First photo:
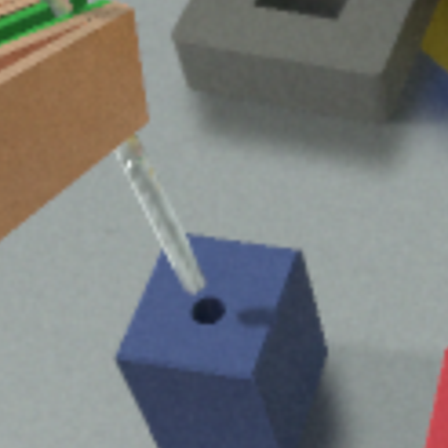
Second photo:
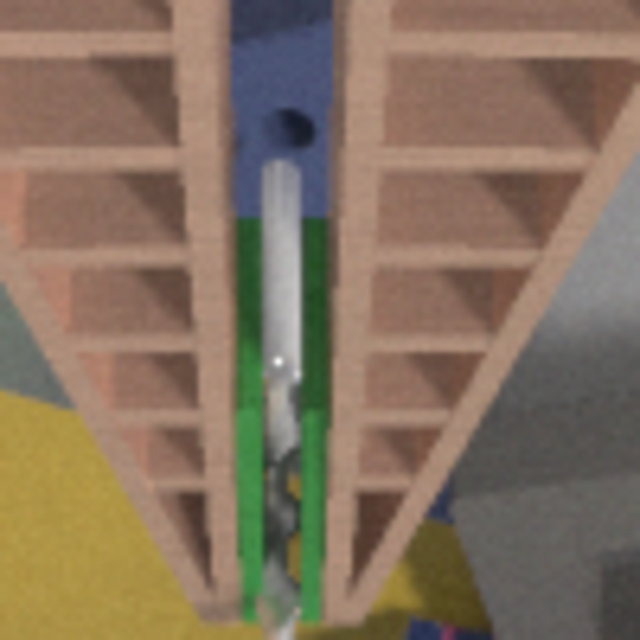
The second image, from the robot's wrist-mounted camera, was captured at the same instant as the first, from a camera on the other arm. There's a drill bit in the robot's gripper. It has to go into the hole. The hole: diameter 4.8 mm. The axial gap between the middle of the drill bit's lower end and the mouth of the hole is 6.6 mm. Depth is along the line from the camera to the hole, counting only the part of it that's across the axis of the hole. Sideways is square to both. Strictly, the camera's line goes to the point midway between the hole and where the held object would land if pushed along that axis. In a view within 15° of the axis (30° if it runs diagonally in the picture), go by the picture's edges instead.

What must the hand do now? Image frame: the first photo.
Tilt the drill bit's back end 4° right and 5° toward the camera, pivoting on its leading end. Then slide it straight in.
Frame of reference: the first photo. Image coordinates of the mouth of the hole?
(208, 310)
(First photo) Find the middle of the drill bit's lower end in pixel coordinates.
(195, 285)
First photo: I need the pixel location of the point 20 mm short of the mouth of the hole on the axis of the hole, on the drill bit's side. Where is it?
(174, 219)
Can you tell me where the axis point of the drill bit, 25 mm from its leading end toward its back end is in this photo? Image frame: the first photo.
(131, 154)
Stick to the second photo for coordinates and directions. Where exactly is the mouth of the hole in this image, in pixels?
(288, 130)
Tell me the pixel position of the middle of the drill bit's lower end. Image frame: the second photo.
(280, 172)
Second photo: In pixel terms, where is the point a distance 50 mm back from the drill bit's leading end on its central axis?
(279, 629)
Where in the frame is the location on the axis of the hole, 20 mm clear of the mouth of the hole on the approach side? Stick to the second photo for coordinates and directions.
(262, 282)
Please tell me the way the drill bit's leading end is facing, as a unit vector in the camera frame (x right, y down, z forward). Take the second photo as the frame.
[0.00, -0.77, 0.64]
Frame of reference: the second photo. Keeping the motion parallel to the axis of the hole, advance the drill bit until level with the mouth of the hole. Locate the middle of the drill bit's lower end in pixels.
(288, 125)
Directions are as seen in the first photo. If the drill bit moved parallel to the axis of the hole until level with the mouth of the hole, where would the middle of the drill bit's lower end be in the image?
(205, 313)
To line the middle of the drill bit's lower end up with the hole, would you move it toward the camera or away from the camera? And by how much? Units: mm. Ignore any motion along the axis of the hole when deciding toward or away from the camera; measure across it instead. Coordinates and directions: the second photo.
away, 0.6 mm
